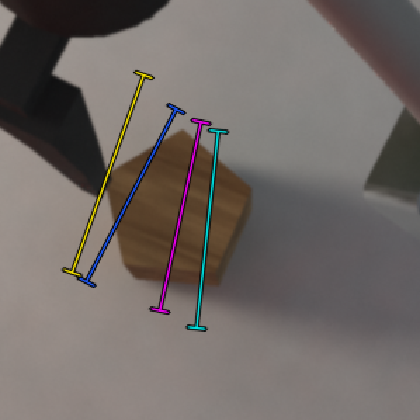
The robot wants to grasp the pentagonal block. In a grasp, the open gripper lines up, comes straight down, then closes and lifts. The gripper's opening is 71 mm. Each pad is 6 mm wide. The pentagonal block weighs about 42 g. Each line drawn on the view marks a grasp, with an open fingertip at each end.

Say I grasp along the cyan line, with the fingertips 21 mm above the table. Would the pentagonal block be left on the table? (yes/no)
no
